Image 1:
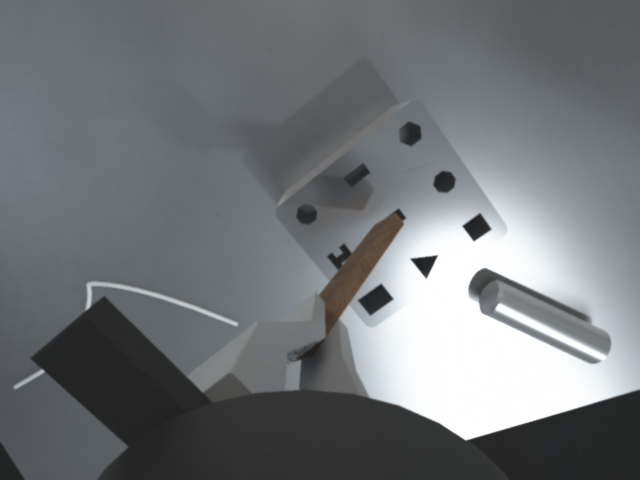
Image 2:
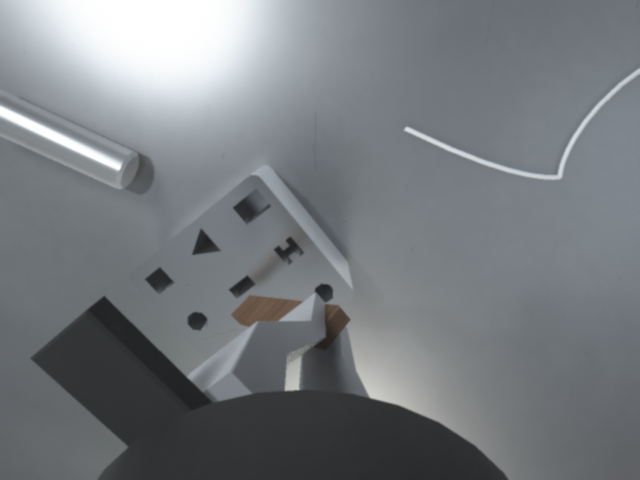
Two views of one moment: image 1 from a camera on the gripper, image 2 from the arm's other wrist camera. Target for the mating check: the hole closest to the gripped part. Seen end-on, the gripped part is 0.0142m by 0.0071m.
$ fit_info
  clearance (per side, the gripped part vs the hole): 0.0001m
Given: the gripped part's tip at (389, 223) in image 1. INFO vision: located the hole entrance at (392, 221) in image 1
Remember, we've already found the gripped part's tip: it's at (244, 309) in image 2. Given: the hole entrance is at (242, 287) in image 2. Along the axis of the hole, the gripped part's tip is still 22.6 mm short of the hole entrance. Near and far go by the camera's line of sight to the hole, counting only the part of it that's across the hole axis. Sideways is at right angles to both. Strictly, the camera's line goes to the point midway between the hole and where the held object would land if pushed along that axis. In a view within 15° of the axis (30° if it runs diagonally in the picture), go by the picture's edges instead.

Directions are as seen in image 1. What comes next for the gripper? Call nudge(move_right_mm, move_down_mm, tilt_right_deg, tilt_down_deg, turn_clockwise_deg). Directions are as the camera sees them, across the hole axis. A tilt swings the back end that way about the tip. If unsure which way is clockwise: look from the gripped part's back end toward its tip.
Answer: nudge(4.9, 3.9, 28, -17, 1)

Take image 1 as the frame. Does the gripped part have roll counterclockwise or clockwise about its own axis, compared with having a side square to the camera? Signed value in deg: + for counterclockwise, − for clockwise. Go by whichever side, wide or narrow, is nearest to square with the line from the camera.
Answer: -21
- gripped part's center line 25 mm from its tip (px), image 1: (370, 249)
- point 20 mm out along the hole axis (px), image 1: (398, 229)
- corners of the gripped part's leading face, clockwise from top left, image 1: (377, 224), (396, 213), (403, 222), (383, 232)
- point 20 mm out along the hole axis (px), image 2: (235, 300)
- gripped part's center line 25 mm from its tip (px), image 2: (261, 312)
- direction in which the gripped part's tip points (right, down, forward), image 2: [-0.47, 0.07, 0.88]
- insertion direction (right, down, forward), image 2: [0.00, -0.26, 0.97]
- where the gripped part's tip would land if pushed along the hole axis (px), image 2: (251, 293)
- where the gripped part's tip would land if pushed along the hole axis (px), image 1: (383, 214)
